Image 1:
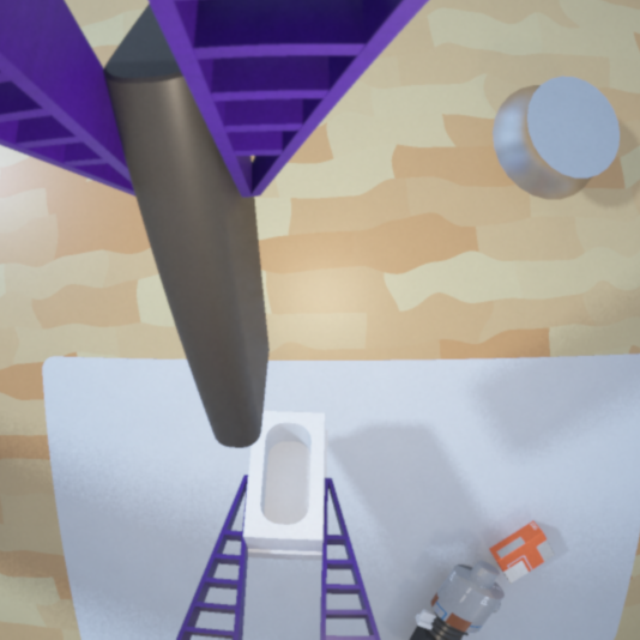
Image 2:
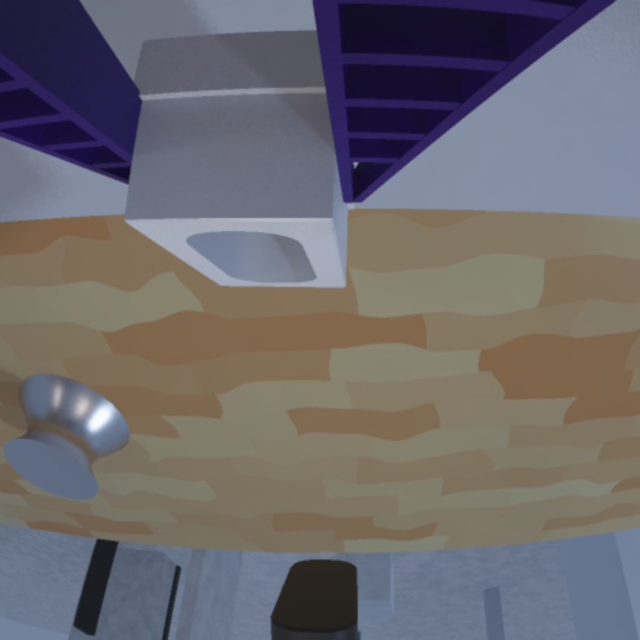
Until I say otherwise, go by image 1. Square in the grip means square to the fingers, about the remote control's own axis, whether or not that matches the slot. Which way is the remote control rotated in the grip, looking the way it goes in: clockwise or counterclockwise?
clockwise
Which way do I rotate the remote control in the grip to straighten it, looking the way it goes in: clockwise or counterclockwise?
counterclockwise
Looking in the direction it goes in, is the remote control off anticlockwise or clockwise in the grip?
clockwise
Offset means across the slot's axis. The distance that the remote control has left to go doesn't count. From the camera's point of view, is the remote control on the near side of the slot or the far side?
The far side.
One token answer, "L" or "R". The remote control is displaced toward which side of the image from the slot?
L
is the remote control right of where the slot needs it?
no
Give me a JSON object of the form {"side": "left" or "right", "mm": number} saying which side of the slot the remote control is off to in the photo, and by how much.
{"side": "left", "mm": 11.2}
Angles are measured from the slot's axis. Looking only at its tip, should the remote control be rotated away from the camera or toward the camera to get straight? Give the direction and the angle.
Toward the camera, 2°
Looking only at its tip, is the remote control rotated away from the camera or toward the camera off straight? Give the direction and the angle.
Away from the camera, 2°
